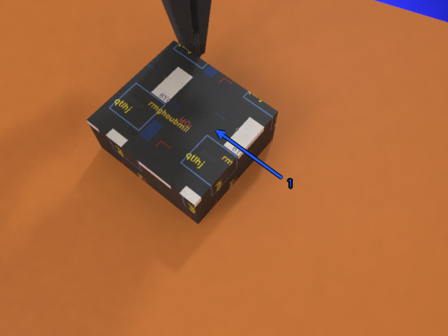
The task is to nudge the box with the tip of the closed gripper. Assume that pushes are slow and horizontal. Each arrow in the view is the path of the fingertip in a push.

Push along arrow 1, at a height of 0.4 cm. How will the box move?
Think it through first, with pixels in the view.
The push goes from (281, 177) to (217, 131).
In the view, it goes mostly left.
The center of mass is at (185, 130). Projected to the push's height, it's at (187, 140).
The push's line passes above the center of mass.
Pushing left, above the center of mass, turns it counterclockwise.
Answer: It slides, and turns counterclockwise by about 15° (seen from above).
